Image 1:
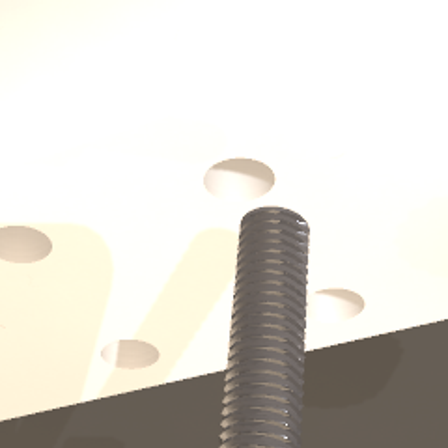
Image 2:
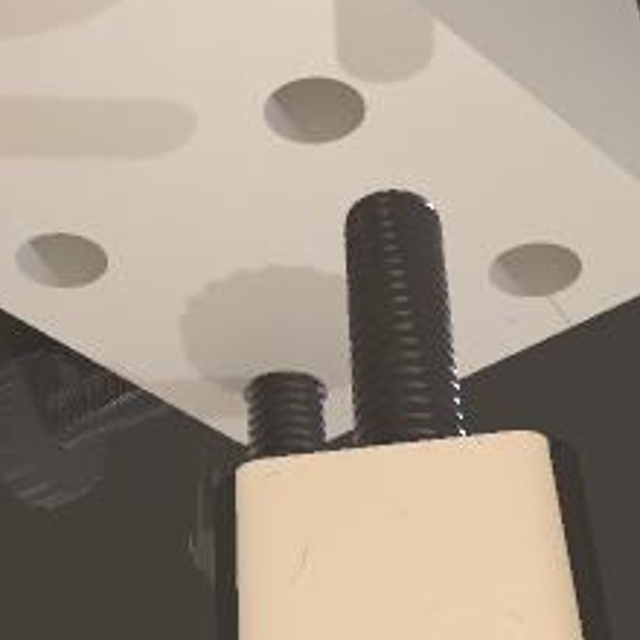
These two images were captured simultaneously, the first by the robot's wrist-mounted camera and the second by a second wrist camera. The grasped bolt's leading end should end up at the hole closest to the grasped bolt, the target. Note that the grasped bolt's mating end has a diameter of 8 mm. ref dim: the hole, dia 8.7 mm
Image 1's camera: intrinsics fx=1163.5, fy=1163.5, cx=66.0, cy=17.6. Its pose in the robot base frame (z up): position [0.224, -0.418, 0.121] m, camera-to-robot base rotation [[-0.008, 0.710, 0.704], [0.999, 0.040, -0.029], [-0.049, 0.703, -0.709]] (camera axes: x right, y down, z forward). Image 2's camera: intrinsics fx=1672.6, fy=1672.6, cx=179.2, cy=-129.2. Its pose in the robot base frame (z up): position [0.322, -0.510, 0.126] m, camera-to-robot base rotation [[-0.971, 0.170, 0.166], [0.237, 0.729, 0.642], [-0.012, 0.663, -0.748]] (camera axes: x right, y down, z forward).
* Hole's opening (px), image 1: x=239, y=180
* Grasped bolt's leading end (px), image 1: x=274, y=225
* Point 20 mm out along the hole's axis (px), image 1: x=249, y=325
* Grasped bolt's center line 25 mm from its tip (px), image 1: x=260, y=435
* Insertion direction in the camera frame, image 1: [0.05, -0.70, 0.71]
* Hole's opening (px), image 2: x=314, y=111
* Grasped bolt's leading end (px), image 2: x=392, y=221
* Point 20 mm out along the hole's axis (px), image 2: x=327, y=312
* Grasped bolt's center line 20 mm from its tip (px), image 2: x=407, y=426
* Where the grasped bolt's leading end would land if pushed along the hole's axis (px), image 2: x=382, y=123
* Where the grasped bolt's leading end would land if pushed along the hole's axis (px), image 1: x=268, y=153
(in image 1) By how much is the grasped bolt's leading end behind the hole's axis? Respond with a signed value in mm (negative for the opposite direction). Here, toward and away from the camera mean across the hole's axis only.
-5
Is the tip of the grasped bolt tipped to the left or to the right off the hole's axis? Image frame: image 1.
Right
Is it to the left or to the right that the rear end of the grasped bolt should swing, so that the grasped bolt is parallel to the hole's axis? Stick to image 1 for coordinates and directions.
Right
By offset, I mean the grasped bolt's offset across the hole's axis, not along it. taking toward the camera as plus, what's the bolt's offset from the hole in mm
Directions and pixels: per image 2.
-2 mm
